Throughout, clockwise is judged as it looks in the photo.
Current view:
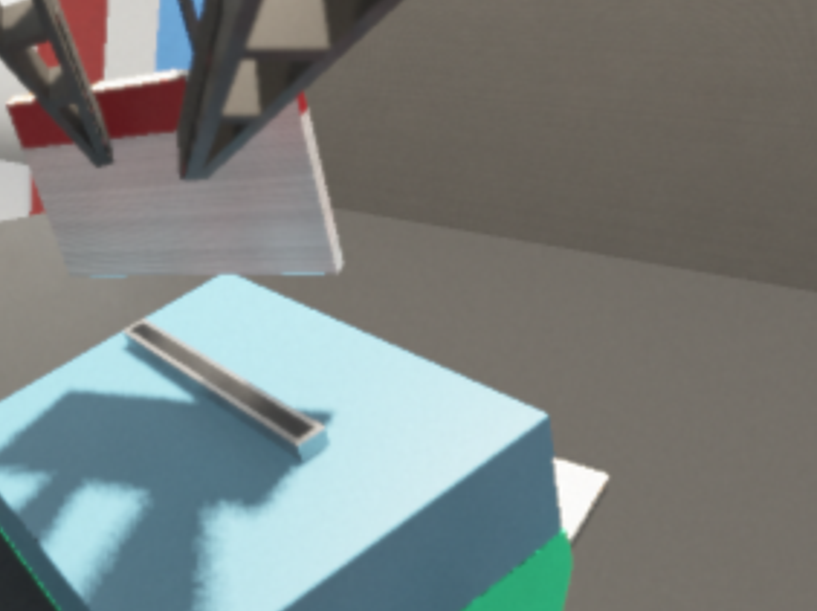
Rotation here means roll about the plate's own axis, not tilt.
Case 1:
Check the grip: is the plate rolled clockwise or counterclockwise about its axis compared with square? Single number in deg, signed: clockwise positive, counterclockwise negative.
29
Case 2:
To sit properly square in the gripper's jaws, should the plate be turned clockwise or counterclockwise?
Counterclockwise
